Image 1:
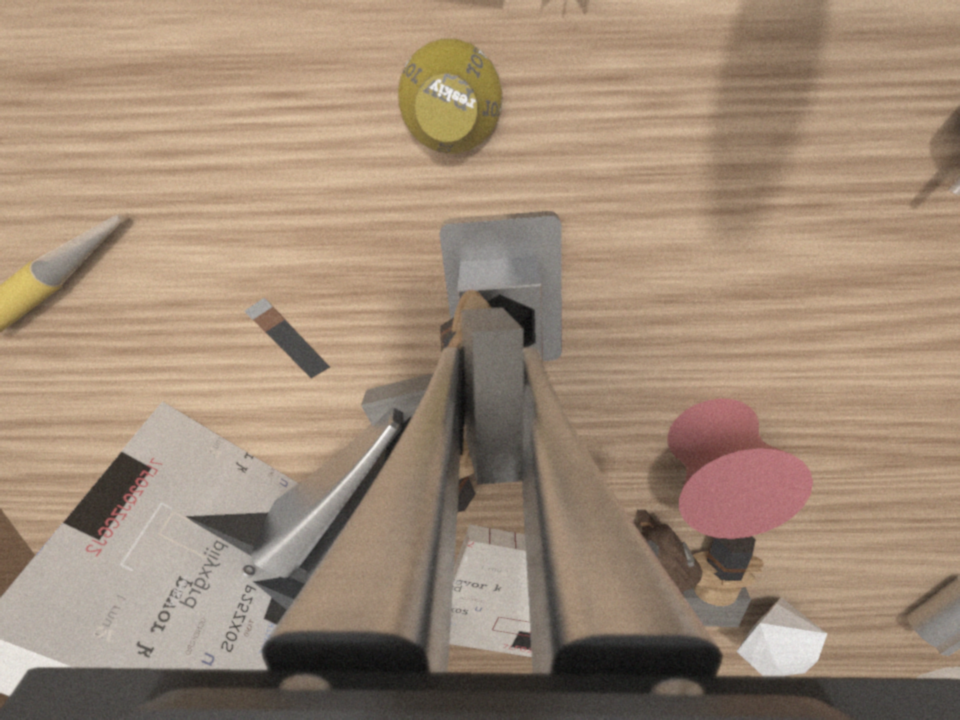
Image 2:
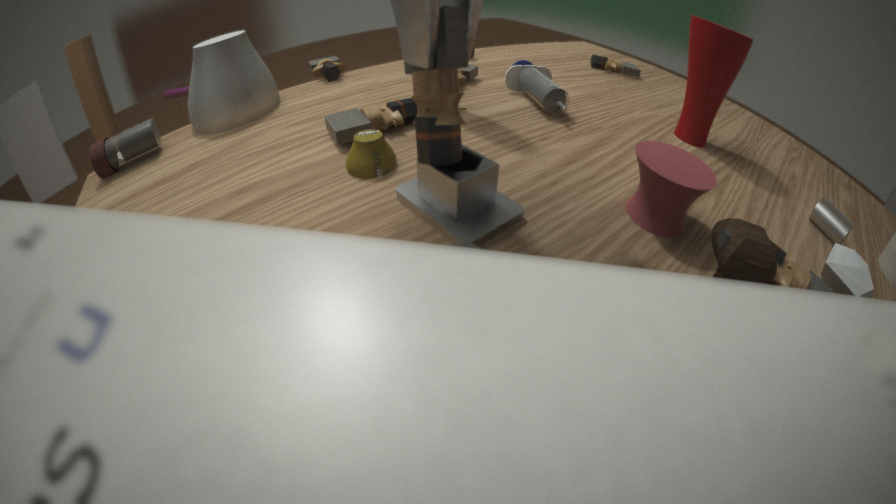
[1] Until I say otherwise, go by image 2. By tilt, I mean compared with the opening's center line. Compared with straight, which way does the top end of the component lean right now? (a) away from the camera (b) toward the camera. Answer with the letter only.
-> a

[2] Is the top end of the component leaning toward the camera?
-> No

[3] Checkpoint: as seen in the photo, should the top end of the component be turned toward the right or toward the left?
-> right

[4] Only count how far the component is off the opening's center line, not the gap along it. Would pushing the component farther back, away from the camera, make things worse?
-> No

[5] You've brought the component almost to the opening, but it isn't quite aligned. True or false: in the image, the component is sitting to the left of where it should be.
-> True
